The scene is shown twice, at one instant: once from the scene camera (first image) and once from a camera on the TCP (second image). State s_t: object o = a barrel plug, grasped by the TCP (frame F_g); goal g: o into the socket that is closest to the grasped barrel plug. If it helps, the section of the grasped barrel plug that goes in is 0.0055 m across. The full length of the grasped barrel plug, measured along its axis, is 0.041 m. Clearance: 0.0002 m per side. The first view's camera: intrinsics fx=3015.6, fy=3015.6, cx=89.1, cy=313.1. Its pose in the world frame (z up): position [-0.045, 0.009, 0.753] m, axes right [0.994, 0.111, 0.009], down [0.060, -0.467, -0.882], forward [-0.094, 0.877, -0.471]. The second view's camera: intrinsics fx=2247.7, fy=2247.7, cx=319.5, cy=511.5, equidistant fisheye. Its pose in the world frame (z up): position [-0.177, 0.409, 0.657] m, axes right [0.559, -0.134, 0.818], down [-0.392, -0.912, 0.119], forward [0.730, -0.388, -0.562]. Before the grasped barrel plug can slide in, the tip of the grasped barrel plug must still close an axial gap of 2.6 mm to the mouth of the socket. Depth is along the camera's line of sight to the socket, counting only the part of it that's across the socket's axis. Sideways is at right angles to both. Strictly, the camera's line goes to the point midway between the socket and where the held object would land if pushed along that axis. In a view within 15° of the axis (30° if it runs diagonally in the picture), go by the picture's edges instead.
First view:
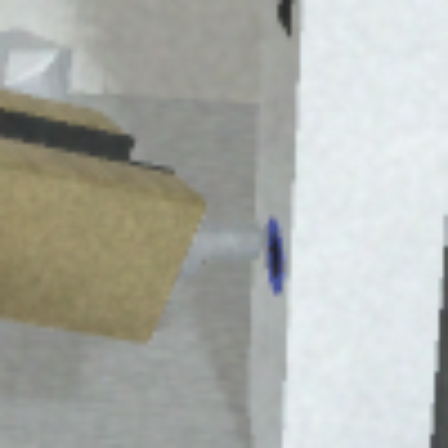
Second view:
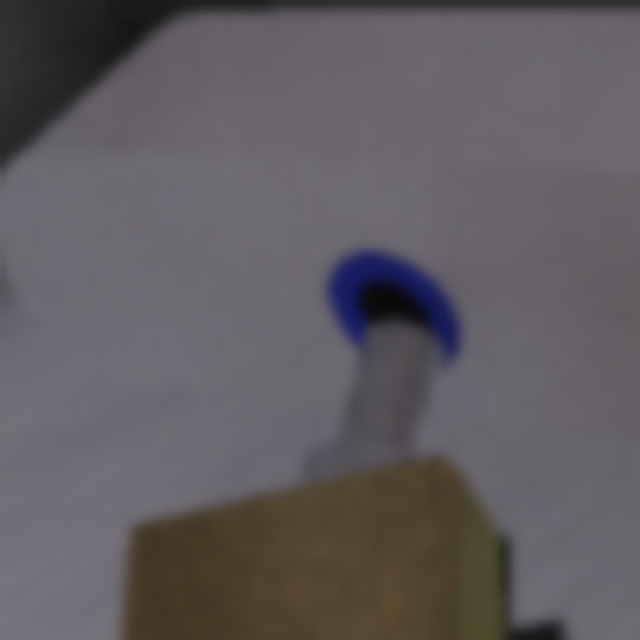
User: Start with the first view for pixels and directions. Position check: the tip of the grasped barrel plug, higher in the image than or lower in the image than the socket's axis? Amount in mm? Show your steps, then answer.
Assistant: Leading end at (256,240), socket at (274,255)
Gap along the axis ≈ 2.6 mm
Pushed straight in, it lands at (275,238)
Its miss has a component of 16.8 px toward the top of the picture
Scale that way ≈ 7.64 px/mm
Offset = 16.8 / 7.64 = 2.2 mm
Final answer: 2.2 mm higher

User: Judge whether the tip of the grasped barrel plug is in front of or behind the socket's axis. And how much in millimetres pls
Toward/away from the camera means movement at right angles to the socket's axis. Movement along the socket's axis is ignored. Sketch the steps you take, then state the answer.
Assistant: The first view: leading end at (256,240), socket at (274,255)
The second view: leading end at (406,338), socket at (393,313)
Let g be the gap along the axis, d the offset away from the first view's camera, and s the offset downward in the first view
s ≈ -2.2 mm
In the first view it looks 2.3 mm out along the axis: 0.98 g + 0.21 d = 2.3
In the second view it looks 1.7 mm across the axis (right is positive): -0.96 d - 0.27 s = 1.7
Solving: g = 2.6 mm, d = -1.2 mm
Final answer: 1.2 mm in front

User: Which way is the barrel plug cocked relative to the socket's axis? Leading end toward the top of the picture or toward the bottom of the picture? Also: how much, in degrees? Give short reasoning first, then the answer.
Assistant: Leading end at (256,240)
10 mm back along its center line: (191,242)
If it were straight, that would be at (181,245)
The difference has a component of 2.3 px toward the top of the picture
At about 7.73 px/mm, that's 2.3 / 7.73 = 0.3 mm
Its tail end leans asin(0.3 / 10) = 2° that way, so its leading end points toward the bottom of the picture
Final answer: 2° down

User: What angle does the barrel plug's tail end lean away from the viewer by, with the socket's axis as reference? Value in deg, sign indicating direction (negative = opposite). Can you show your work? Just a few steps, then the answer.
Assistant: If it were straight, the barrel plug would be seen about 78° from end-on
It's seen about 56° from end-on
Its tail end leans 78 - 56 = 22° toward the viewer, so its leading end points away from the viewer
Final answer: -22
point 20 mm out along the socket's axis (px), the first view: (124,266)
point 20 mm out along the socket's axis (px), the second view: (238,499)
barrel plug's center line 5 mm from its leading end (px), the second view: (391,400)
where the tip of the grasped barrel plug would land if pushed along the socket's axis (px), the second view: (424,315)

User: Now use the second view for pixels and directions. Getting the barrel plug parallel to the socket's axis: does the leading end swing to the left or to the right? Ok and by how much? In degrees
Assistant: 21° right

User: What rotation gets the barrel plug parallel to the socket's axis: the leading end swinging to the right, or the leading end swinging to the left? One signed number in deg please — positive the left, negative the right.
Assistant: -21
